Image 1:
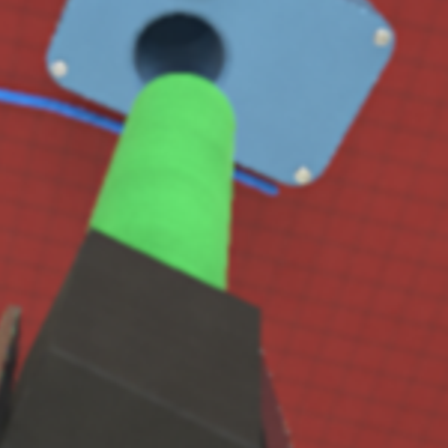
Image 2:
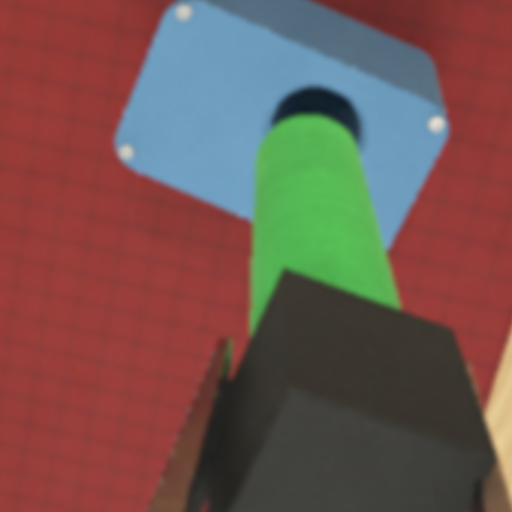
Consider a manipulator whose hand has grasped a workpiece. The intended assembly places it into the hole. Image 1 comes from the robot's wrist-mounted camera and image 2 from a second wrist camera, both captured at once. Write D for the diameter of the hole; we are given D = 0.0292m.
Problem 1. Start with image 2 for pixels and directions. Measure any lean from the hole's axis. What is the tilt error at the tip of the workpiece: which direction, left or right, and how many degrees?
Left, 6°
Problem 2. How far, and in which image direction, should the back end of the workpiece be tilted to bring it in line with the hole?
6° to the left
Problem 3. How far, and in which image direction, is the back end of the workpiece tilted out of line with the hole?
6° to the right
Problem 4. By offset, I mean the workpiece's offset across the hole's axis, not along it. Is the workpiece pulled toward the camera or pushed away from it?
pulled
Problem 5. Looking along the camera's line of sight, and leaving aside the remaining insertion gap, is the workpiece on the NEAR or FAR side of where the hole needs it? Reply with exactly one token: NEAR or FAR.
NEAR
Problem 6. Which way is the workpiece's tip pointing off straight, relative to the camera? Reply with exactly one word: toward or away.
away
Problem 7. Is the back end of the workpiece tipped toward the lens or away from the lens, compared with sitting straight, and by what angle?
Toward the lens, 2°
